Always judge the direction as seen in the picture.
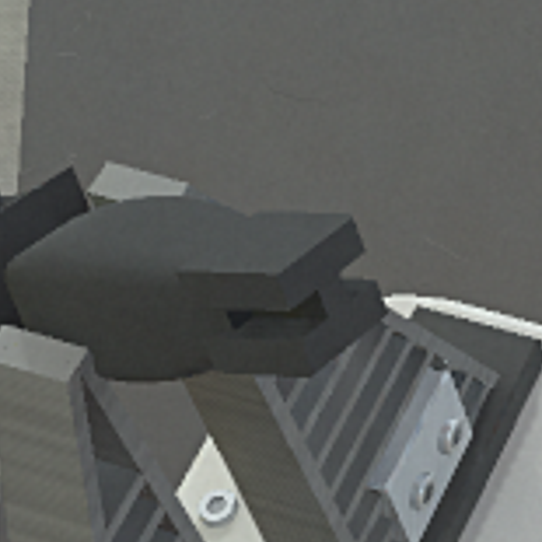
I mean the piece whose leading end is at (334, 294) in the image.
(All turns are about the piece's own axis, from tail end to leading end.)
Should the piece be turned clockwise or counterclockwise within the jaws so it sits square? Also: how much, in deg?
25 degrees counterclockwise

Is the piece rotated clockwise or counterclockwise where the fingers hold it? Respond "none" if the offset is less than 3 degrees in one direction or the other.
clockwise
